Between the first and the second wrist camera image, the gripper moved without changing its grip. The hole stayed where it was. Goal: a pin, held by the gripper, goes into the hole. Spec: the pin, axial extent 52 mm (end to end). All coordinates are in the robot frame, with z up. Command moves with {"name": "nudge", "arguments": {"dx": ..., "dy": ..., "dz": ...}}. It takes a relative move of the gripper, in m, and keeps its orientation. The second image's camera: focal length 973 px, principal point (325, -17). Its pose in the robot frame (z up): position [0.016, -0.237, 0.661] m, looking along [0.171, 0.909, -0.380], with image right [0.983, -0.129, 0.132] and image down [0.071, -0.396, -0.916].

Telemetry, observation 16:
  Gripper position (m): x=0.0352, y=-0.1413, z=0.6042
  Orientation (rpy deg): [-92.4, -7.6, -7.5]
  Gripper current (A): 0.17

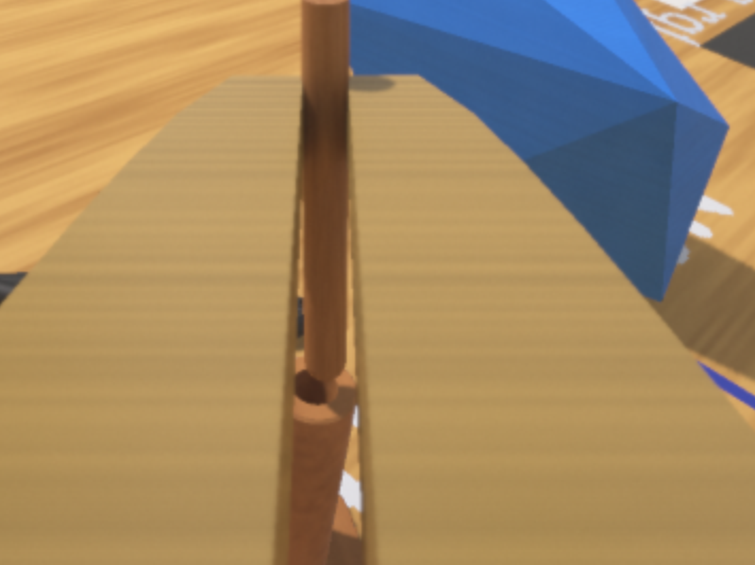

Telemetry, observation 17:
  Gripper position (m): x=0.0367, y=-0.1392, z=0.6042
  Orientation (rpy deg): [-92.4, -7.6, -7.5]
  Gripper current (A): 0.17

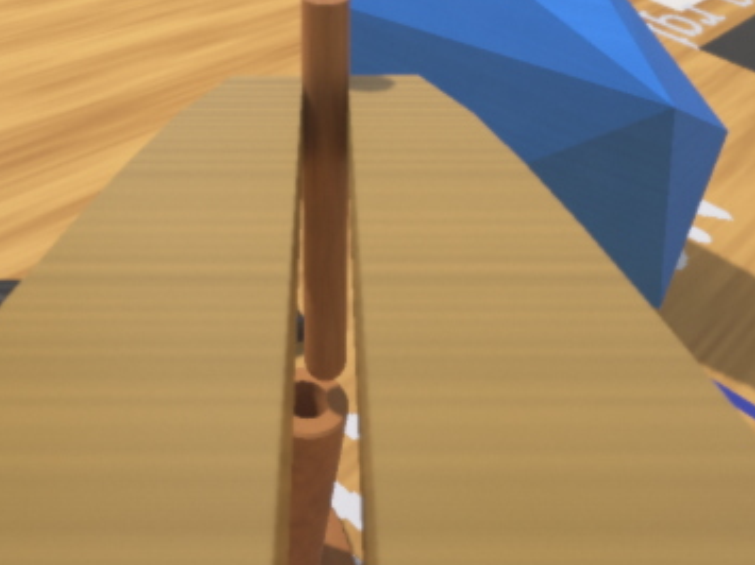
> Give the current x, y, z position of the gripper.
x=0.0367, y=-0.1392, z=0.6042
